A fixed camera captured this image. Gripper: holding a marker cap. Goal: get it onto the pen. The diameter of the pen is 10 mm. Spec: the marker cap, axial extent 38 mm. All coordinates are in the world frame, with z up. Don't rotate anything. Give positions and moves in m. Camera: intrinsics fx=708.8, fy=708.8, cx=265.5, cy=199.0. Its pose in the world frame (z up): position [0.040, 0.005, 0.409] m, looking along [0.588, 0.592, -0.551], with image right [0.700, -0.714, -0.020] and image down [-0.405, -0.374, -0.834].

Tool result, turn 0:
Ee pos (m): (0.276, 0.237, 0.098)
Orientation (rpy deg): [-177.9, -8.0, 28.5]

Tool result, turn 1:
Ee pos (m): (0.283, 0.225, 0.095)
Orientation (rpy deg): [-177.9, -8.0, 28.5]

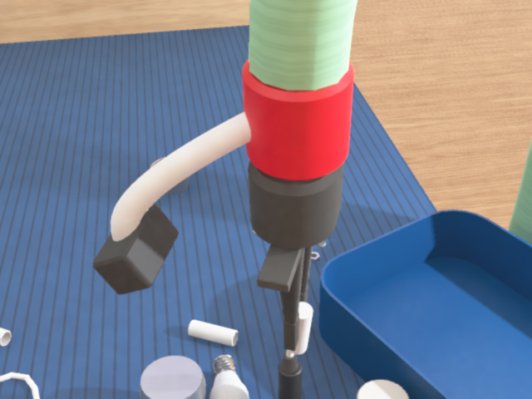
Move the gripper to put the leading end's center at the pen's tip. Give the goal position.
(0.281, 0.229, 0.094)
